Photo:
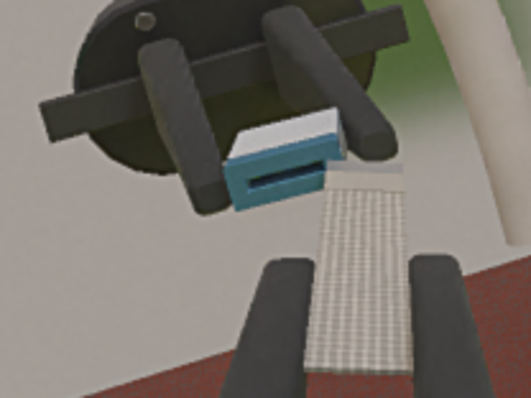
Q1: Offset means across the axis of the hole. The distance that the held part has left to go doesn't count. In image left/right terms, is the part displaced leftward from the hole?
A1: No
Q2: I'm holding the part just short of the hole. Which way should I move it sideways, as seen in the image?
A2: Left.
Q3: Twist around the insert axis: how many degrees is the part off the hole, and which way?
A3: 17°, clockwise
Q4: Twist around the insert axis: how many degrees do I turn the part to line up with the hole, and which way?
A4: 17°, counterclockwise
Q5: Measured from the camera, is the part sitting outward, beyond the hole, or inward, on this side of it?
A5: Inward
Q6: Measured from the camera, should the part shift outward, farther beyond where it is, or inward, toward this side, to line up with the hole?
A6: Outward
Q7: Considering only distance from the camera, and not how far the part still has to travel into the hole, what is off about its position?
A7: It is too close to the camera
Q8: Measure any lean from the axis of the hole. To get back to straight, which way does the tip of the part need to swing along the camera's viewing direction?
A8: Away from the camera
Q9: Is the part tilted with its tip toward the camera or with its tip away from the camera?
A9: It's tilted 8° with its tip toward the camera.
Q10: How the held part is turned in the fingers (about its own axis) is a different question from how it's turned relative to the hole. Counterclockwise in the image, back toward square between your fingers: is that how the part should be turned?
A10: Yes
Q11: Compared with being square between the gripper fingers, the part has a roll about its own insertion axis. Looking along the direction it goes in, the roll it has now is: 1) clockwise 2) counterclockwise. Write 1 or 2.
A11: 1
